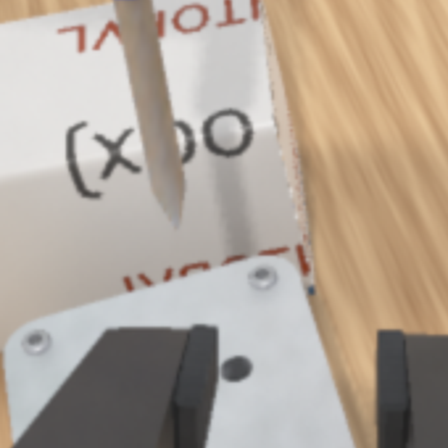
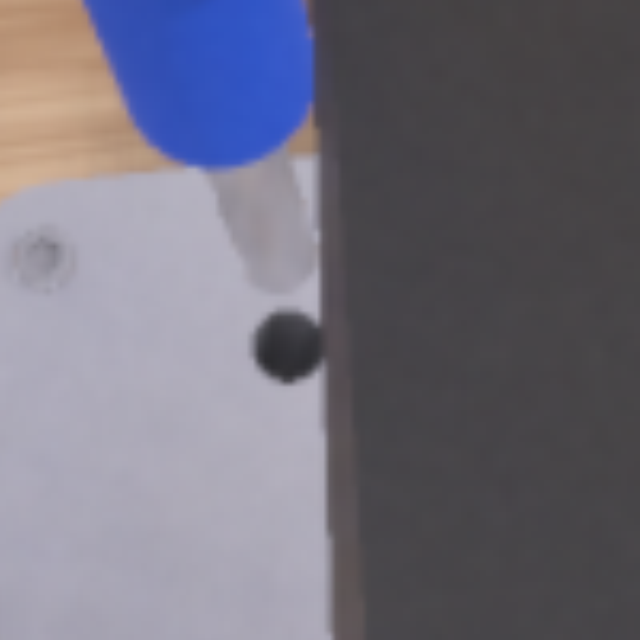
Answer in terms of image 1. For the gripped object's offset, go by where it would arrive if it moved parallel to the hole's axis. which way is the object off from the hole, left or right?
left

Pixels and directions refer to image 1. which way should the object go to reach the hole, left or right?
right

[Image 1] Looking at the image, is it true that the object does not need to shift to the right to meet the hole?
No

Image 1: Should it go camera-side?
Yes.

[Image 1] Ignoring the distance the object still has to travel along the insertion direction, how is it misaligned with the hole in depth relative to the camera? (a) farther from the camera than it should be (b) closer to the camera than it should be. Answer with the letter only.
a

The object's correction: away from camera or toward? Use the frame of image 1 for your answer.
Toward the camera.

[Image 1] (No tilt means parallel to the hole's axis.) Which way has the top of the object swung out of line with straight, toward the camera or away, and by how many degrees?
Away from the camera, 6.3°

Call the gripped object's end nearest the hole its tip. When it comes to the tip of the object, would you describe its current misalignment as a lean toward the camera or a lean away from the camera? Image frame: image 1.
Toward

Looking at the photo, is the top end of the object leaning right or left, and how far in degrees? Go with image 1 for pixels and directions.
Right, 6.4°

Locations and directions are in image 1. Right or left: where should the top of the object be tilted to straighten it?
left
